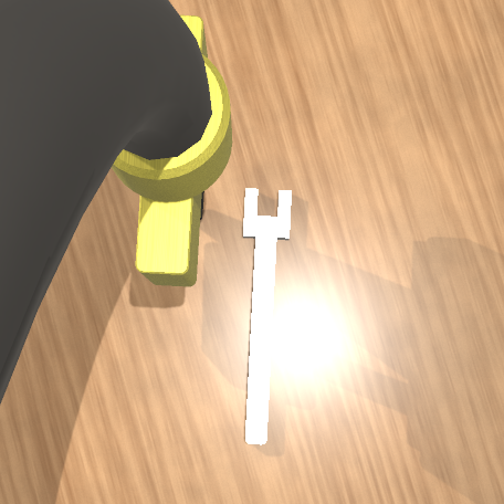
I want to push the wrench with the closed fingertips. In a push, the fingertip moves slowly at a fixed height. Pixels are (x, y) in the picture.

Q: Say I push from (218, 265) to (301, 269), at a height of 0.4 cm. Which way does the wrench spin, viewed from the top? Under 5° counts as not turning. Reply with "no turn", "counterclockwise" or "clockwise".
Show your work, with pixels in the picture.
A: In the picture, it goes mostly right.
The center of mass is at (262, 303).
The push's line passes above the center of mass.
Pushing right, above the center of mass, turns it clockwise.
Answer: clockwise
